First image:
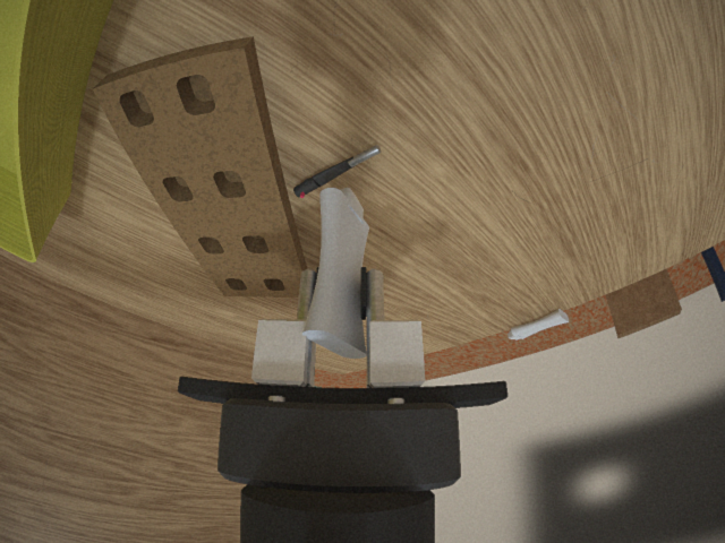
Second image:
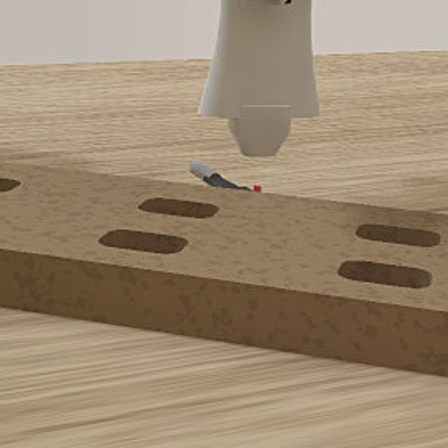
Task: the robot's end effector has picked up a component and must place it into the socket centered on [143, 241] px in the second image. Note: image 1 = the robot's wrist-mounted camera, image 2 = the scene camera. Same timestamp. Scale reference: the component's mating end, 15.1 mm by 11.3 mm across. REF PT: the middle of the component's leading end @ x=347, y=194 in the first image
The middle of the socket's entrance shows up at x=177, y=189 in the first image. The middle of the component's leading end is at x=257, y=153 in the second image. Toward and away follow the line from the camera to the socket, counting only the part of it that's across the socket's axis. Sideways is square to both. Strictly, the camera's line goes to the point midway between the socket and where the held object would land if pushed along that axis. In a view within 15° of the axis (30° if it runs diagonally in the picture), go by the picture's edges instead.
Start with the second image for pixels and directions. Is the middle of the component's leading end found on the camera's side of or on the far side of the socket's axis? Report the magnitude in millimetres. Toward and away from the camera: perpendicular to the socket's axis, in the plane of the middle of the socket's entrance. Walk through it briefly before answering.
The second image: leading end at x=257, y=153, socket at x=143, y=241
The first image: leading end at x=347, y=194, socket at x=177, y=189
Let g be the gap along the axis, d the offset away from the second image's camera, and s the offset to the right in the second image
s ≈ 24.7 mm
In the second image it looks 24.3 mm out along the axis: 0.96 g + 0.28 d - 0.01 s = 24.3
In the first image it looks -29.2 mm out along the axis: 0.79 g - 0.5 d + 0.36 s = -29.2
Solving: g = 2.3 mm, d = 79.8 mm
=> 79.8 mm to the far side
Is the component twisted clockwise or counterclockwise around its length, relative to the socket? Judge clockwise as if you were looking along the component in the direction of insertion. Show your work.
Across its leading end, its midline runs from x=241, y=153 to x=273, y=153
Matched to the socket, that would run from x=241, y=151 to x=273, y=155
So it's rolled about 27° counterclockwise
=> Counterclockwise
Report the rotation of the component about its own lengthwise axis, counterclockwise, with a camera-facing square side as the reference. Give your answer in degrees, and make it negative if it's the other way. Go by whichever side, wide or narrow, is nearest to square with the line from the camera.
16
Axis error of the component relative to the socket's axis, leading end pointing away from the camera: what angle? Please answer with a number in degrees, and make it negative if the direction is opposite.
1
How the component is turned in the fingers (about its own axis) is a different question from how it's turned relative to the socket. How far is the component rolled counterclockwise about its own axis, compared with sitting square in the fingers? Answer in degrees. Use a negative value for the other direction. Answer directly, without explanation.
27
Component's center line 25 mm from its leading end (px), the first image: x=343, y=240
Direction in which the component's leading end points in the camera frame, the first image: [0.03, -0.86, 0.51]
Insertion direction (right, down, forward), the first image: [0.00, -0.86, 0.51]
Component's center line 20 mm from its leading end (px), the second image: x=261, y=78
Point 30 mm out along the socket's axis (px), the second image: x=150, y=94
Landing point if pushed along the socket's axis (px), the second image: x=256, y=162
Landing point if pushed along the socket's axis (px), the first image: x=347, y=191
